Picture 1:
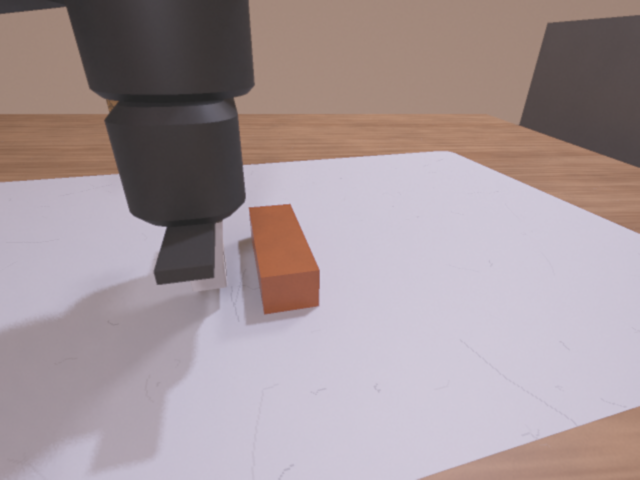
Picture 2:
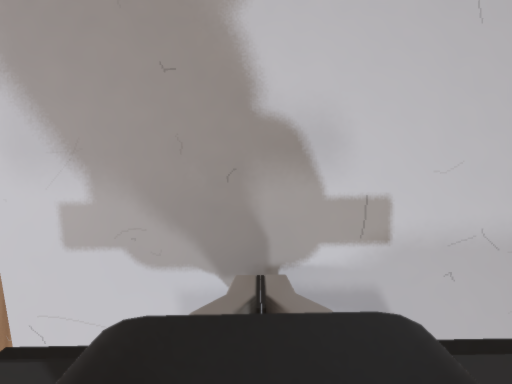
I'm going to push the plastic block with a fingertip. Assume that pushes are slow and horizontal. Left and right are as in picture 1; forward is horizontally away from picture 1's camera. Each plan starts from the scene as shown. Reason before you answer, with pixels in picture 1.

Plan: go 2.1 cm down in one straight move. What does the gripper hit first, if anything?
Path of the gripper's tip: [210, 277] to [215, 307]
Height above the table: 1.2 cm to -0.9 cm
After 1.3 cm, a finger hits the table at [198, 296].
Answer: The table

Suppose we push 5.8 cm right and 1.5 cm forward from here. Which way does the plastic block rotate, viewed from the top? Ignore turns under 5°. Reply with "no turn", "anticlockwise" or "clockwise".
Center of mass: [279, 250]
Path: [210, 277] to [317, 264]
Looking along the push, its line passes 2.1 cm right of the center of mass.
Pushing on the right turns it counterclockwise.
Answer: anticlockwise

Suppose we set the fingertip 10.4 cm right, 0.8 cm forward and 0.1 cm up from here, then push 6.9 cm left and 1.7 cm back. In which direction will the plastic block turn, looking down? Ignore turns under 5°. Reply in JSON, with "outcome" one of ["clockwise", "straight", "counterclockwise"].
Center of mass: [279, 250]
Path: [398, 269] to [271, 286]
Looking along the push, its line passes 3.8 cm left of the center of mass.
Pushing on the left turns it clockwise.
Answer: {"outcome": "clockwise"}

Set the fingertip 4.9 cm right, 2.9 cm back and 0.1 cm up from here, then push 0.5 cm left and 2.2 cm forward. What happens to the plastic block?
Center of mass: [279, 250]
Path: [298, 313] to [290, 285]
The line of the push goes through the center of mass.
That leaves almost no lever to turn it.
Answer: It slides along with almost no turn.

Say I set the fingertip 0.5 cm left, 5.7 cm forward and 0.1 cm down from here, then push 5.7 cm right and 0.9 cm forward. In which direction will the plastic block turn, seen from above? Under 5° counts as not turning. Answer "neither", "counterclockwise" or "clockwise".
Center of mass: [279, 250]
Path: [226, 230] to [310, 225]
Looking along the push, its line passes 3.3 cm left of the center of mass.
Pushing on the left turns it clockwise.
Answer: clockwise

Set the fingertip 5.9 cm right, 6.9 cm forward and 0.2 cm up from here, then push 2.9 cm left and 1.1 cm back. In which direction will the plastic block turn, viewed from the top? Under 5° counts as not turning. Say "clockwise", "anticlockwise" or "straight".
Center of mass: [279, 250]
Path: [318, 220] to [276, 226]
Looking along the push, its line passes 2.9 cm right of the center of mass.
Pushing on the right turns it counterclockwise.
Answer: anticlockwise
